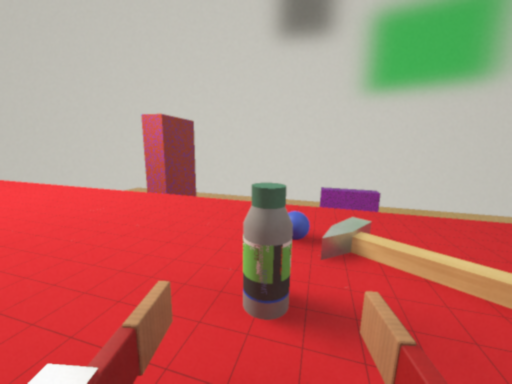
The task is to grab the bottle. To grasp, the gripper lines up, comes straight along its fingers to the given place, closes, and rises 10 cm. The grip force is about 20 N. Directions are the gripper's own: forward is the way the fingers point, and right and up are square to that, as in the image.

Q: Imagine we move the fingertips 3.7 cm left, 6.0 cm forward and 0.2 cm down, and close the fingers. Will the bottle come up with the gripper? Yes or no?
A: No

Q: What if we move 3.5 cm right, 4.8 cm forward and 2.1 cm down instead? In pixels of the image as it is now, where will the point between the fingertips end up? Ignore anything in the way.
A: (309, 291)

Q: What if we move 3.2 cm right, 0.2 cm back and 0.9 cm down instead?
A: (322, 327)
